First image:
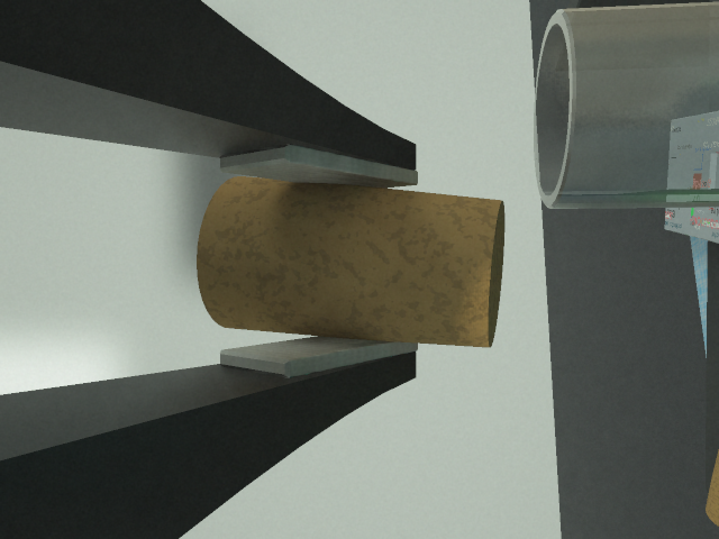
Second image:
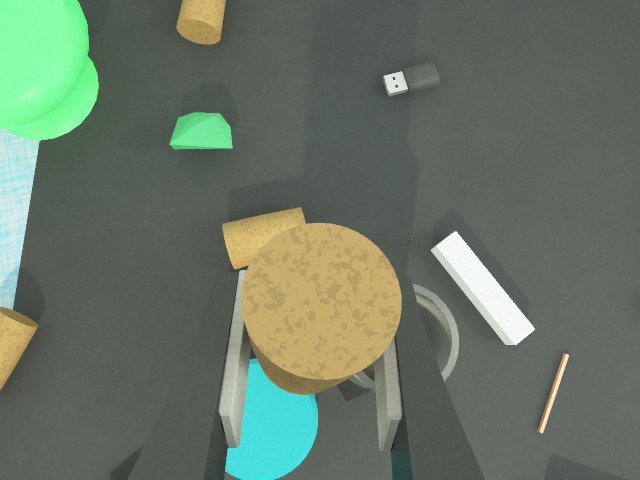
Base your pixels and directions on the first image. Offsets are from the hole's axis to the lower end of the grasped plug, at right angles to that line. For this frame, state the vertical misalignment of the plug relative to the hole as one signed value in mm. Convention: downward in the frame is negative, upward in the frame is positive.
-24 mm
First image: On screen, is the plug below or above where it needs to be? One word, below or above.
below
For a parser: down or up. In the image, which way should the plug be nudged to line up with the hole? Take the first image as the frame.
up
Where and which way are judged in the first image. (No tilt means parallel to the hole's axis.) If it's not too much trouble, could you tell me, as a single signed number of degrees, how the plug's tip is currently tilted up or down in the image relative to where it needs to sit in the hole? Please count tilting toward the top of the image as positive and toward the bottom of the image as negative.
-3°
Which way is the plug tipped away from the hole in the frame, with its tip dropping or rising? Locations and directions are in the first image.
dropping
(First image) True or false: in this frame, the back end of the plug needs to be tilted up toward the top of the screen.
False
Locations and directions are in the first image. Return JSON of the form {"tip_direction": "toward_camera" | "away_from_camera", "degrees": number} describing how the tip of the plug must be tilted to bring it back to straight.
{"tip_direction": "away_from_camera", "degrees": 11}
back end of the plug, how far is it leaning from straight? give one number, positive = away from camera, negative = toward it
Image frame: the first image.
+11°
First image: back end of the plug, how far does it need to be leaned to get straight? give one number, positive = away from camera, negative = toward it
-11°
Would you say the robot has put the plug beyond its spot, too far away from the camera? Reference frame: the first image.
No
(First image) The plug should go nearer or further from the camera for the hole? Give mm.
Further, 5 mm.
